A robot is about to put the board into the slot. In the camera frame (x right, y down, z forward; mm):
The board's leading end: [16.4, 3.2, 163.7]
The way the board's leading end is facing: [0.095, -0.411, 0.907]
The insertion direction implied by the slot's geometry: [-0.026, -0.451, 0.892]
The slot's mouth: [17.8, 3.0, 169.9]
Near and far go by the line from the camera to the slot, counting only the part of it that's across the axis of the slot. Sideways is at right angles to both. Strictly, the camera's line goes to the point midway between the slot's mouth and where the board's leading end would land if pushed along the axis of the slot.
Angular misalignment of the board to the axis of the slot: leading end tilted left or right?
Right
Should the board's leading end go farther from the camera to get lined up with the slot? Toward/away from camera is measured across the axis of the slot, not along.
Yes
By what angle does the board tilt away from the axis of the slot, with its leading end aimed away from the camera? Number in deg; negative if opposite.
4
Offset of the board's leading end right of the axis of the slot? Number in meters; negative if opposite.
-0.0008
